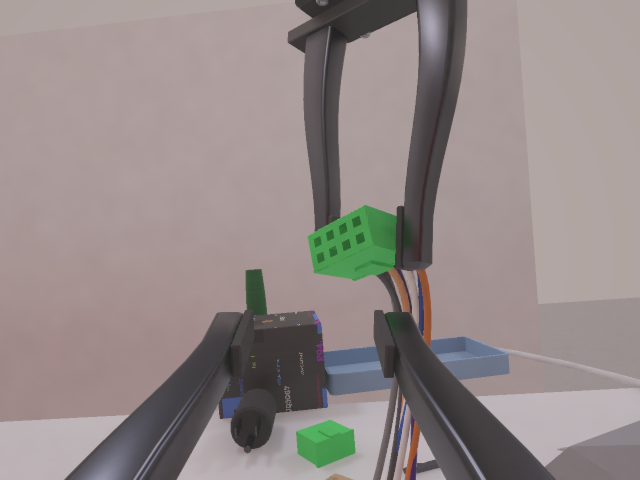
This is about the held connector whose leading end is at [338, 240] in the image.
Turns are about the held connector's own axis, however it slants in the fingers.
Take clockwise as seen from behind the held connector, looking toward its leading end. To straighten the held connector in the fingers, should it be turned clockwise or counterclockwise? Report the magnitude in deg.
counterclockwise, 18°
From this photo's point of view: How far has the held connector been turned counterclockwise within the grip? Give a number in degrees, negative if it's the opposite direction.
18
